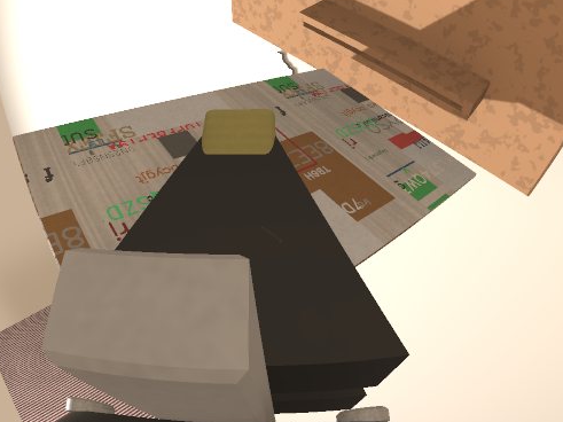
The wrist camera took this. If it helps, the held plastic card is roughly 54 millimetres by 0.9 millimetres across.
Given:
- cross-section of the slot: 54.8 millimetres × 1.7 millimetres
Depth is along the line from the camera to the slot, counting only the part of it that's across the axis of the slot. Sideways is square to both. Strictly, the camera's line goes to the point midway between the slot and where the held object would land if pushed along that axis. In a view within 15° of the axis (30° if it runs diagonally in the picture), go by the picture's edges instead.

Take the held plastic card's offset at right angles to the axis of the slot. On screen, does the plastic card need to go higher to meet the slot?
Yes
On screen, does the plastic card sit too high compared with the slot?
No
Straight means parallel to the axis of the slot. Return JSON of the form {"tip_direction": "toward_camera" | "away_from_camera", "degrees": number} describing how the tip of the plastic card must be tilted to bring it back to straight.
{"tip_direction": "toward_camera", "degrees": 10}
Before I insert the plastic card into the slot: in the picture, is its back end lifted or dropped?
Lifted
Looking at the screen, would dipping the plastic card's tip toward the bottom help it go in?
No
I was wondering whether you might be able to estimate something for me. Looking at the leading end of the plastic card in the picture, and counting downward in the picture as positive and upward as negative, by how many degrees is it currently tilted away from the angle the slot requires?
+14°
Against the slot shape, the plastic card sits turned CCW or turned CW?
CCW
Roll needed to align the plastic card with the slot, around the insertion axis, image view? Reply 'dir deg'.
cw 2
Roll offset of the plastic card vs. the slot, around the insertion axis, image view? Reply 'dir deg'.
ccw 2
